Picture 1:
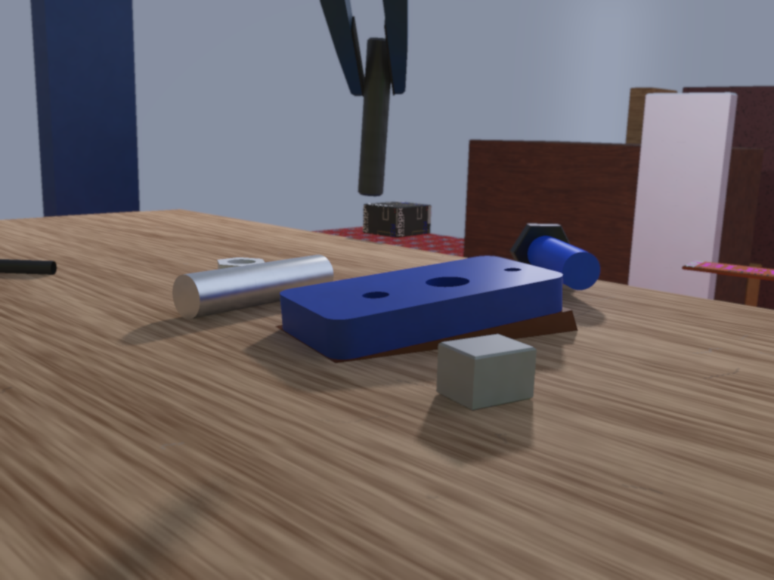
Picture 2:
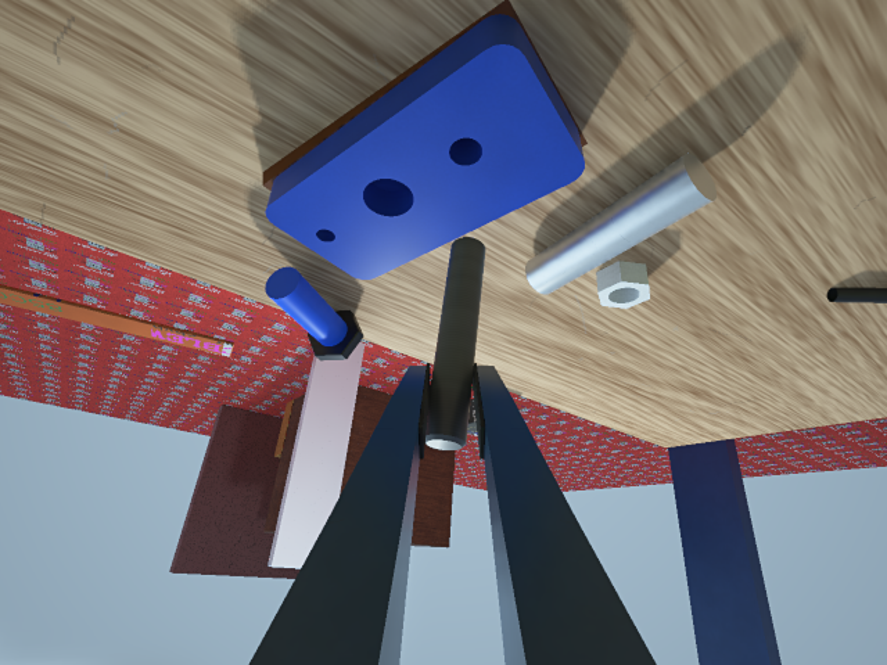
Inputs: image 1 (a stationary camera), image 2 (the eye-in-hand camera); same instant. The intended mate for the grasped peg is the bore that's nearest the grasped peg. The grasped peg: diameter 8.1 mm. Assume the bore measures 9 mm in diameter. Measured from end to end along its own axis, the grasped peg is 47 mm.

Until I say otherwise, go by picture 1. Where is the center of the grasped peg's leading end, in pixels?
[370, 194]
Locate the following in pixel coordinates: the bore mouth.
[375, 295]
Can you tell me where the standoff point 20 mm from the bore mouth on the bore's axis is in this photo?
[372, 234]
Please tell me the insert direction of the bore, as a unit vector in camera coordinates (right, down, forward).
[0.05, 0.97, 0.24]
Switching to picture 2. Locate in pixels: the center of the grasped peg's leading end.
[468, 246]
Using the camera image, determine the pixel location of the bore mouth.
[465, 152]
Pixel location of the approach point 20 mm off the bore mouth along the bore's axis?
[467, 206]
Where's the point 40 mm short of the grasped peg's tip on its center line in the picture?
[448, 407]
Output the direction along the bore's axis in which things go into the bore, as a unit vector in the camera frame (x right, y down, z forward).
[0.01, -0.87, 0.49]
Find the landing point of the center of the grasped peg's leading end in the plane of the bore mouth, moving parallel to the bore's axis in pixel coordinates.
[466, 151]
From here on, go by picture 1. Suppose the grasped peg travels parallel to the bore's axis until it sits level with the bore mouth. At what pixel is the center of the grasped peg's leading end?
[375, 295]
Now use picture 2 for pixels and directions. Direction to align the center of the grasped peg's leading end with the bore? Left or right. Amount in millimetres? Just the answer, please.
Left, 0.1 mm
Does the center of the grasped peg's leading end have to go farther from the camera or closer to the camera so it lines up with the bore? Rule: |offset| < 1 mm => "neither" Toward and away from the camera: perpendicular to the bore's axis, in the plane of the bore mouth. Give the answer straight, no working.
neither
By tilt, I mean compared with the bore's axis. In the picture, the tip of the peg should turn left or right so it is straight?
left
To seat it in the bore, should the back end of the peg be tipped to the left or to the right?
right
